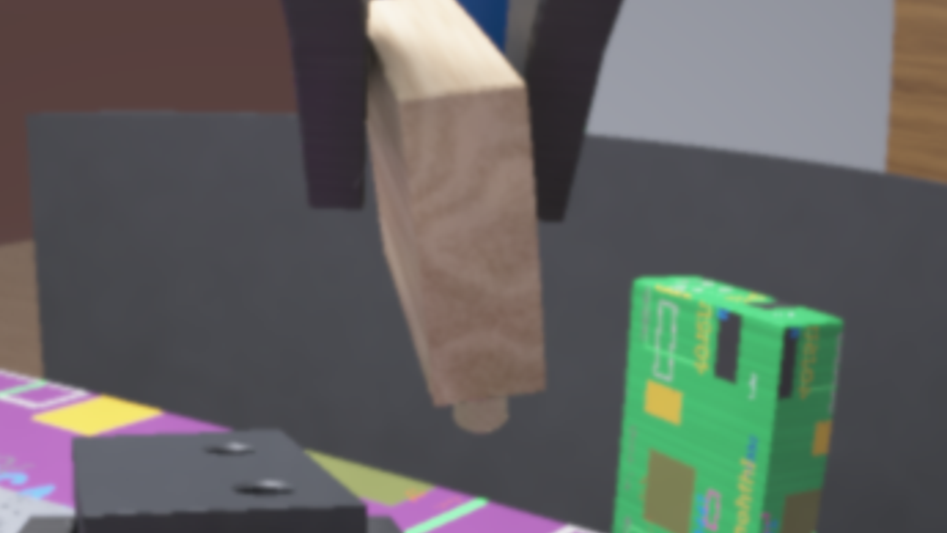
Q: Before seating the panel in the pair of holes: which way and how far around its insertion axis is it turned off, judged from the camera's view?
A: clockwise 9°
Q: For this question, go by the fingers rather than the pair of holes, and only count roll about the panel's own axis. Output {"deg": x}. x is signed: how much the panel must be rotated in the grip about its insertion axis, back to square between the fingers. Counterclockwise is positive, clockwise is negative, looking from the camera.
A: {"deg": -8}
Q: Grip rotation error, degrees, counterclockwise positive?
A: +8°
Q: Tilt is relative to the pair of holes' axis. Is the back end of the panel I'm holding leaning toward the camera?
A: Yes.
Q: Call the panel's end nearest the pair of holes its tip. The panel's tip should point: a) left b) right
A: a
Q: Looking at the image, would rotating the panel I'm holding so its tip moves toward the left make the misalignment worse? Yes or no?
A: No
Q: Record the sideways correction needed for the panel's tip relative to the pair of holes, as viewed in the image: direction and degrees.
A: Left, 8°
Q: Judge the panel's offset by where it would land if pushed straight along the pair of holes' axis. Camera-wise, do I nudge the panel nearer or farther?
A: nearer
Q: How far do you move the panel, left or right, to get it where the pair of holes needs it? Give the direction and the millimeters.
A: 27 mm left
